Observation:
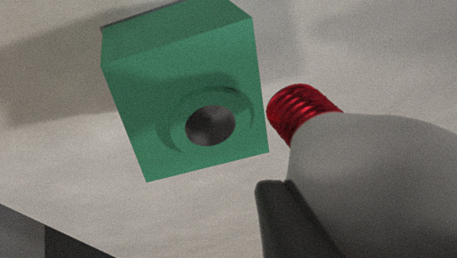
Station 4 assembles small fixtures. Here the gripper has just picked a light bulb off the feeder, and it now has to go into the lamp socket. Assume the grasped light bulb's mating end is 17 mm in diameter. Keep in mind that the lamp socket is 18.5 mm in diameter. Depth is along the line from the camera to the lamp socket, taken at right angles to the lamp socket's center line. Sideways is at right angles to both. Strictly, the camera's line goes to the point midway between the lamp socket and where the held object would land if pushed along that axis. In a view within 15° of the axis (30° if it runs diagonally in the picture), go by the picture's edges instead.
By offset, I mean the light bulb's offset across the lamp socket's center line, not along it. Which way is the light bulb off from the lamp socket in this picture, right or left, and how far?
Right, 25.6 mm
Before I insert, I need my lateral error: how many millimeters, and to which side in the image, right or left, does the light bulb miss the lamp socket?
25.6 mm, right
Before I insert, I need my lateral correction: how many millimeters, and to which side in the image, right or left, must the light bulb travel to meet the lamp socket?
25.6 mm, left
